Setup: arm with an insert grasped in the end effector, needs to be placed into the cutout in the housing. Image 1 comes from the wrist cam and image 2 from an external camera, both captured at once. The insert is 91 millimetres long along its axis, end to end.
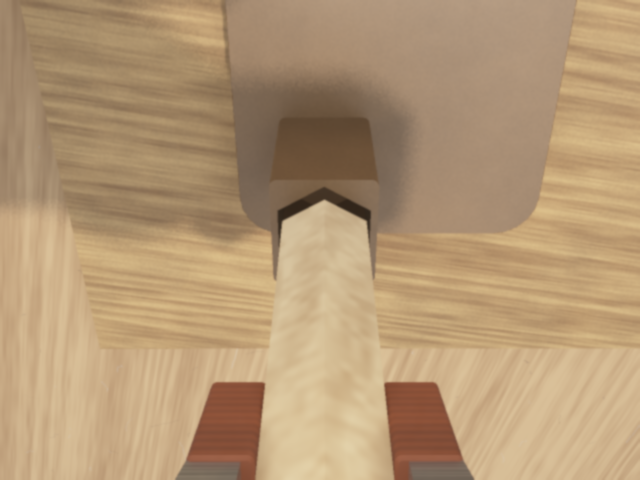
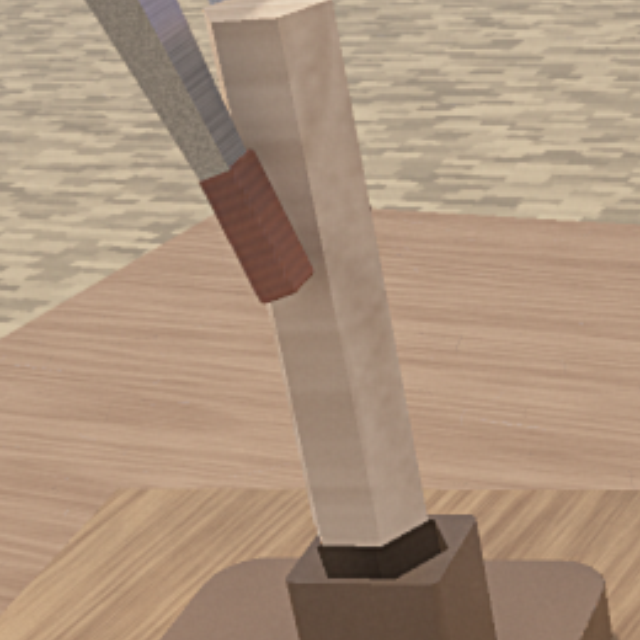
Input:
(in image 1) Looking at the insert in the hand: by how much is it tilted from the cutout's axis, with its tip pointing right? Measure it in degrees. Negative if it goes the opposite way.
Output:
0
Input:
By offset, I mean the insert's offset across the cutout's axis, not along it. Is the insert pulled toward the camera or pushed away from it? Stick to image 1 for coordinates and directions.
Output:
pulled
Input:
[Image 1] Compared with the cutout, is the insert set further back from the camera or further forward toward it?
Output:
Further forward
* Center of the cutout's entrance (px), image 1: (324, 233)
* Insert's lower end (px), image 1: (324, 241)
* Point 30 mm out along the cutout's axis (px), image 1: (324, 311)
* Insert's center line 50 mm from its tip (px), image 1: (324, 399)
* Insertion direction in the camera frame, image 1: [0.00, -0.52, 0.85]
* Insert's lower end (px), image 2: (369, 519)
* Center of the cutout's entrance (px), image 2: (382, 548)
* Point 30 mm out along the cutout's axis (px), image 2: (352, 395)
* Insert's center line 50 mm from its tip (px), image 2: (316, 253)
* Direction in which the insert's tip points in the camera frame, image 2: [0.14, 0.86, 0.49]
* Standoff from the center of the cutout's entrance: 5.7 mm
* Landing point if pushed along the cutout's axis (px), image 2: (375, 547)
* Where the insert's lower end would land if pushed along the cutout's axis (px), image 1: (324, 229)
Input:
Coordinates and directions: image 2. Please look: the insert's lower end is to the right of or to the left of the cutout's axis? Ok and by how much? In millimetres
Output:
Left, 1.2 mm
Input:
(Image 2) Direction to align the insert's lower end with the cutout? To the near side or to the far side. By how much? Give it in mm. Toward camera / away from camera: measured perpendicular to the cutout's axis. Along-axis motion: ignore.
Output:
Near side, 0.6 mm
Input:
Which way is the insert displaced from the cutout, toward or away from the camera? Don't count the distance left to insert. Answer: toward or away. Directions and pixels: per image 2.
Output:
away
